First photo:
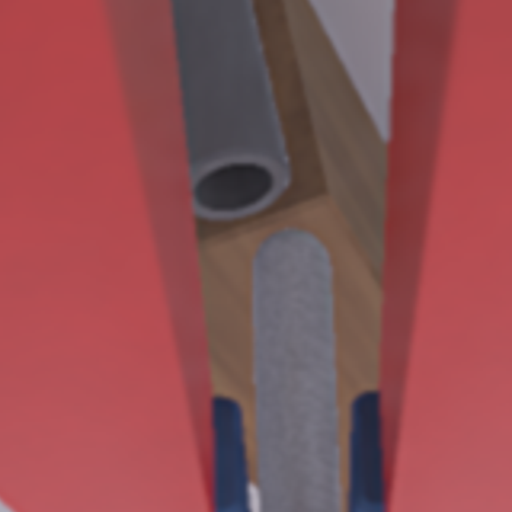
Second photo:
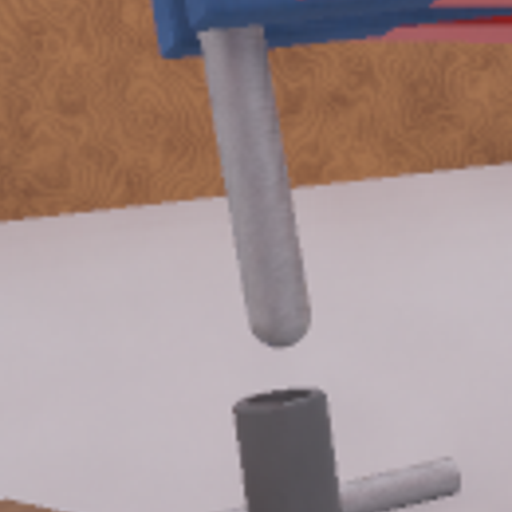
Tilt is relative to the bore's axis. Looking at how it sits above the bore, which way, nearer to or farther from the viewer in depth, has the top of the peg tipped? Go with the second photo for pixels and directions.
Away from the viewer
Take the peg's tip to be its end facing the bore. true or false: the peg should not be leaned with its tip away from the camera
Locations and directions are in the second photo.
false
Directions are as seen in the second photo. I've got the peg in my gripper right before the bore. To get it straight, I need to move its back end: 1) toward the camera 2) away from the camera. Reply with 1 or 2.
1
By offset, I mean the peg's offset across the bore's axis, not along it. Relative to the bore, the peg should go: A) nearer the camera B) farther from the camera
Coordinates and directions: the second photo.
B
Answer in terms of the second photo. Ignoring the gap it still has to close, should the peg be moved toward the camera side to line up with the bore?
No
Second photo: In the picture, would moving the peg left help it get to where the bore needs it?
Yes
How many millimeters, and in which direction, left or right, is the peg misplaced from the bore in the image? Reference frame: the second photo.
1 mm, right
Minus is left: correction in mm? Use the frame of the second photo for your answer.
-1 mm
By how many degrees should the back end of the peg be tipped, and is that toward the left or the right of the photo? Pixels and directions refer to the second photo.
2°, toward the right.
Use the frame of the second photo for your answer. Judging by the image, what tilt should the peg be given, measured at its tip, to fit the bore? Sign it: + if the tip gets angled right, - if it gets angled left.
-2°
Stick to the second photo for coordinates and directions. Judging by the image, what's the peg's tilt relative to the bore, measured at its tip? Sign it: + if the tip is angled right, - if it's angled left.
2°
